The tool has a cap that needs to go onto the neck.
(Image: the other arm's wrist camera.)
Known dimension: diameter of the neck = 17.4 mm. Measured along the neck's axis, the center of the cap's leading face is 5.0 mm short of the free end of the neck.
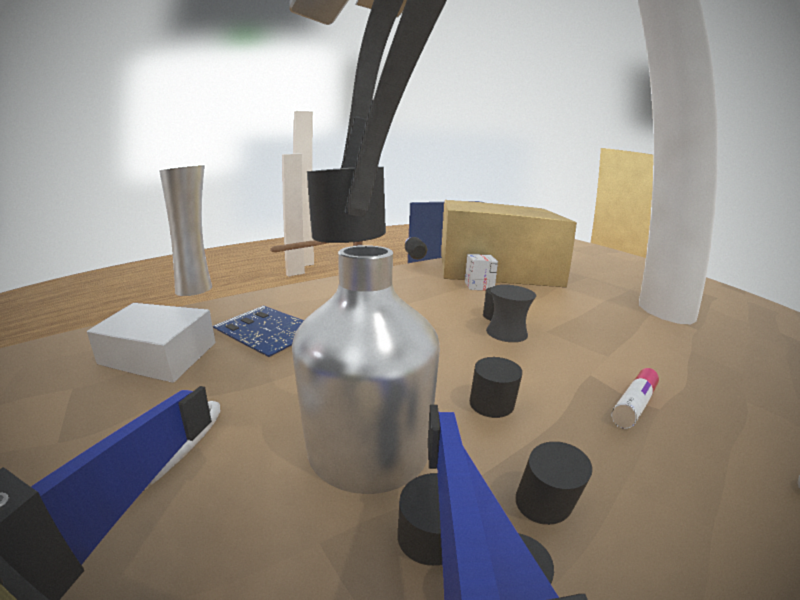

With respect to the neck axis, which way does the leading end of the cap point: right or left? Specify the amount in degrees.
right, 3°
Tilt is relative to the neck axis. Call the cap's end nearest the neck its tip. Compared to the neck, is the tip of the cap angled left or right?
Right.
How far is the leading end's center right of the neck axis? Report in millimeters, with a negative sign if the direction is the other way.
-5.3
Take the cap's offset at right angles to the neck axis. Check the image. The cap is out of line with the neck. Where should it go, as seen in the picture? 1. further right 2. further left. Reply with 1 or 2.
1
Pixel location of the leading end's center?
[348, 234]
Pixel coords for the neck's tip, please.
[365, 251]
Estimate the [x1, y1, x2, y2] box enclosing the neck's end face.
[338, 245, 393, 257]
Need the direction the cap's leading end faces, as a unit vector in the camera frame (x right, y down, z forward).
[0.02, 0.93, 0.38]
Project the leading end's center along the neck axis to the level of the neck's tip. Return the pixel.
[348, 250]
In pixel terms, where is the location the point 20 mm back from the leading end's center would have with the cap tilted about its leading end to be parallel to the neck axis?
[349, 171]
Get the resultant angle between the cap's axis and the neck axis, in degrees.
3°
